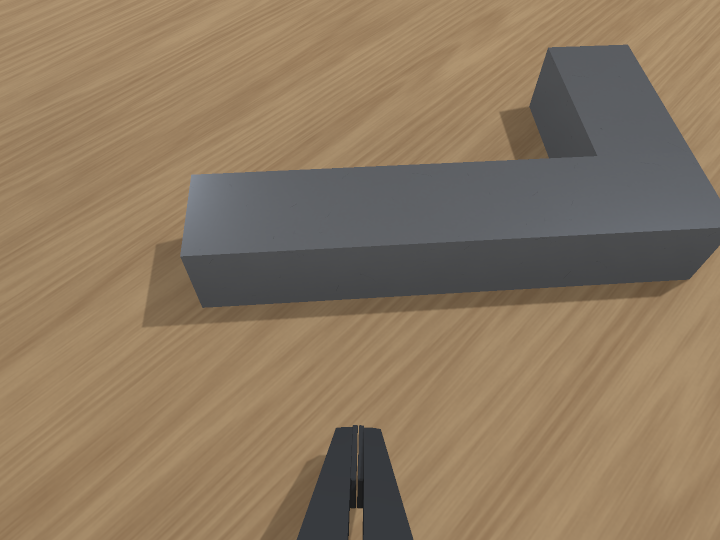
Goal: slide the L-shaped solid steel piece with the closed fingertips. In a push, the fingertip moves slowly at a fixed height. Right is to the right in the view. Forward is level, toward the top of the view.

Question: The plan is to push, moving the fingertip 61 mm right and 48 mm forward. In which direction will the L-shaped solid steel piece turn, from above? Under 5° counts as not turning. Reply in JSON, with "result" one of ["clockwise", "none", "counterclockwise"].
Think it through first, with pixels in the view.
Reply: The push goes from (358, 437) to (609, 242).
In the view, it goes mostly right.
The center of mass is at (494, 198). Projected to the push's height, it's at (491, 206).
The push's line passes below the center of mass.
Pushing right, below the center of mass, turns it counterclockwise.
Answer: {"result": "counterclockwise"}

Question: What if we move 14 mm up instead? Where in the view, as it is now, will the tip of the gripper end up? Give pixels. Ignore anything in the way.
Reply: (358, 411)
